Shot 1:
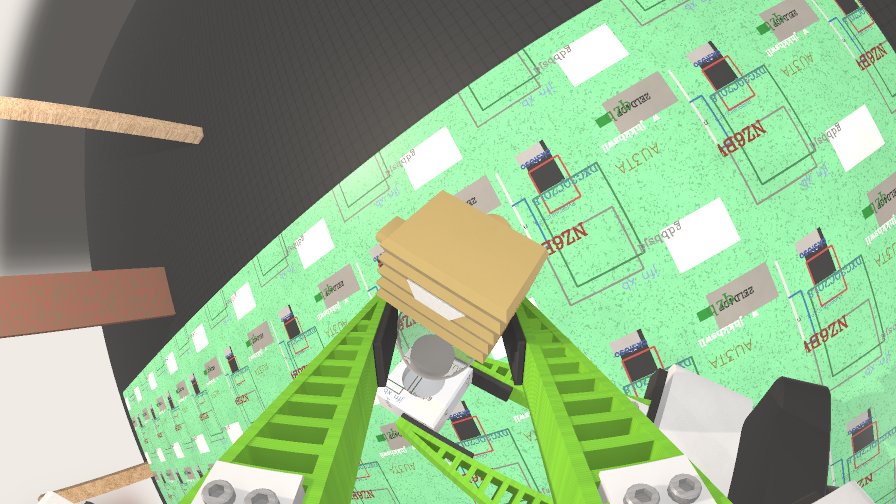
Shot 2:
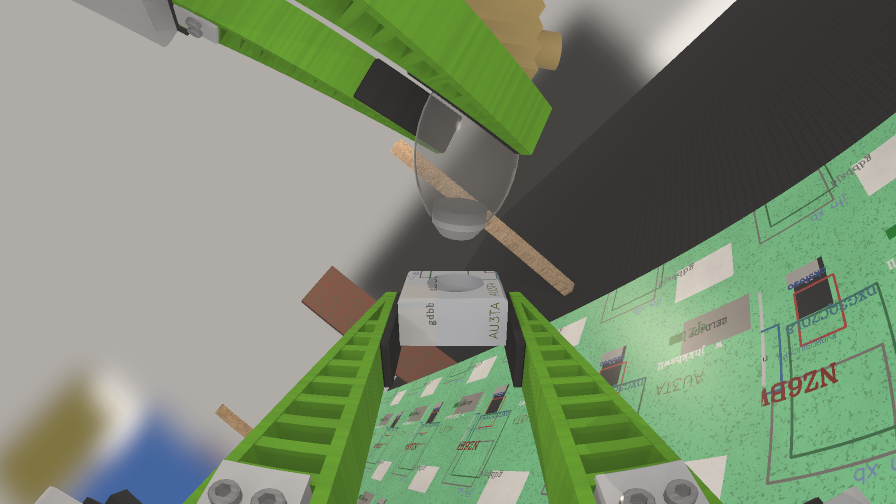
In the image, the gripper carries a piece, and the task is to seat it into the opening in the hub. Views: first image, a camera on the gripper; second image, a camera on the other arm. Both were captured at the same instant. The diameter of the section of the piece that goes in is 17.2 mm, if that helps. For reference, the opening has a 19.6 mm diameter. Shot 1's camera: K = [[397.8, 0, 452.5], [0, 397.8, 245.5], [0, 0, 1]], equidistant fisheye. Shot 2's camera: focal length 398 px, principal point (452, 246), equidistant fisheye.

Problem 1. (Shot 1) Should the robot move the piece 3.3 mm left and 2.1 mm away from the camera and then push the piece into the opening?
No. Tilt the piece's back end 11° left, pivoting on its tip. Then make that move, and push it straight in.
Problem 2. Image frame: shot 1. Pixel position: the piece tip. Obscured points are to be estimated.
(429, 363)
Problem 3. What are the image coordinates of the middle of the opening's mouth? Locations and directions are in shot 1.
(423, 377)
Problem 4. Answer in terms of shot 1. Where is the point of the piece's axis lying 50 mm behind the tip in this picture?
(454, 292)
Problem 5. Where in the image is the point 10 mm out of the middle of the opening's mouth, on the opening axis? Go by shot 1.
(422, 368)
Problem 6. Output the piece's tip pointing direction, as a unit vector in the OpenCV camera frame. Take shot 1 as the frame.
[-0.20, 0.68, 0.71]
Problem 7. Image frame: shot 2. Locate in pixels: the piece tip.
(457, 233)
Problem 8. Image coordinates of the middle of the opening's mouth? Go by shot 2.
(455, 282)
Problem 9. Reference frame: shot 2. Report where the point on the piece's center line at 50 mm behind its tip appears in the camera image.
(474, 74)
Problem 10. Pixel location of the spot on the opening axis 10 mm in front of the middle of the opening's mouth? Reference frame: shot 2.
(455, 253)
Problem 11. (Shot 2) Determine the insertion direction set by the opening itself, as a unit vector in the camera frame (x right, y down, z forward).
[0.00, 0.97, 0.23]
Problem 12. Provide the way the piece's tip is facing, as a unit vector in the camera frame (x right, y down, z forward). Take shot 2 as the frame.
[-0.10, 0.91, 0.39]
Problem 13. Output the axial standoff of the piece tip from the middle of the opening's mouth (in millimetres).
17.8 mm
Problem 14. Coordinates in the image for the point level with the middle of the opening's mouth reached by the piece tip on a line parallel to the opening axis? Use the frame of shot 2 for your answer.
(457, 285)
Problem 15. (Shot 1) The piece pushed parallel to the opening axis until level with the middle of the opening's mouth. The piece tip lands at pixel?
(431, 381)
